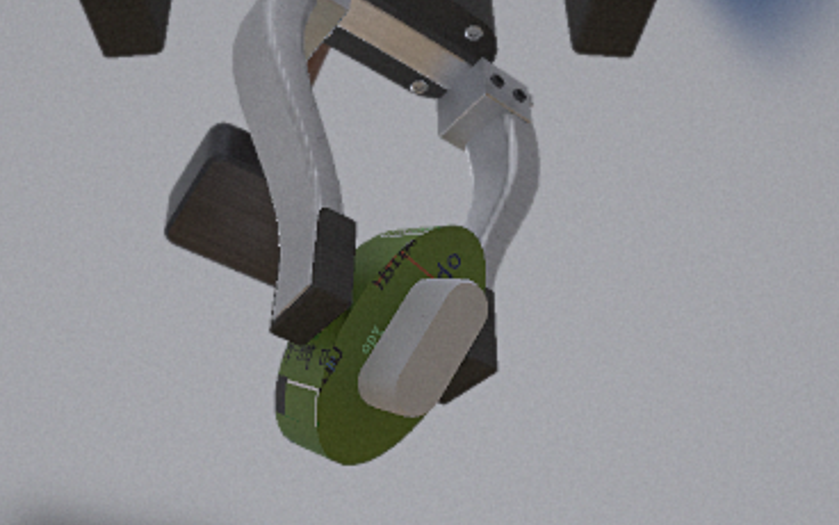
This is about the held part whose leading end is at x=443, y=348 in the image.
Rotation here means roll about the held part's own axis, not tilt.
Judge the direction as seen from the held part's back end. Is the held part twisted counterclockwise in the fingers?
Yes

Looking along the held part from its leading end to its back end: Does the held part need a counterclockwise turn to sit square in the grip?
Yes

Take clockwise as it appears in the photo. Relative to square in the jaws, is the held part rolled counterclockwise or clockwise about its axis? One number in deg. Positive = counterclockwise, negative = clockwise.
-13

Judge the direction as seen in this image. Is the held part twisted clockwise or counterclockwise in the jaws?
Clockwise

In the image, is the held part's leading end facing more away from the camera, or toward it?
Toward
